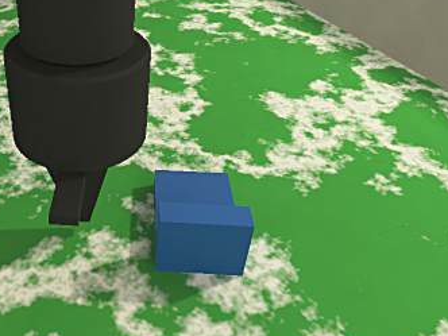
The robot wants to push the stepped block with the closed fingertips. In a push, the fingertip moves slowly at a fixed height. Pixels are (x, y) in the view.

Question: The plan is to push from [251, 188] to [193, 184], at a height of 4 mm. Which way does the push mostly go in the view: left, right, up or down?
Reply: left

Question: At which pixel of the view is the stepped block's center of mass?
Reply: [196, 220]

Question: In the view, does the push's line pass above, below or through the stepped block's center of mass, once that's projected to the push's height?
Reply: Above it

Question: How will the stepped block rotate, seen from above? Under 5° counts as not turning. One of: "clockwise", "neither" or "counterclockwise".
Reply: counterclockwise
